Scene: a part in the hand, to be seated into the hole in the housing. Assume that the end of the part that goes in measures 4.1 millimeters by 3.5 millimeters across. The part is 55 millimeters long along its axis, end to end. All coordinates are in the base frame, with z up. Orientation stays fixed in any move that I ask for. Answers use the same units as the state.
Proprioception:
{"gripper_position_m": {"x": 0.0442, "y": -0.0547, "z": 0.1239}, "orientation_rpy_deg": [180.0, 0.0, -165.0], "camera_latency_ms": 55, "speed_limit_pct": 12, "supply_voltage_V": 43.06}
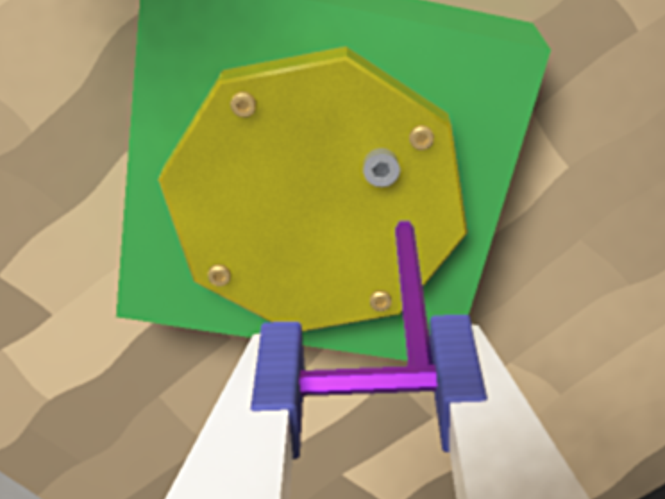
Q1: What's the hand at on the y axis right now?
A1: -0.0547 m
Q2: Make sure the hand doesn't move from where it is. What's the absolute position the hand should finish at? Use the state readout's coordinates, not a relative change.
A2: {"x": 0.0442, "y": -0.0547, "z": 0.1239}
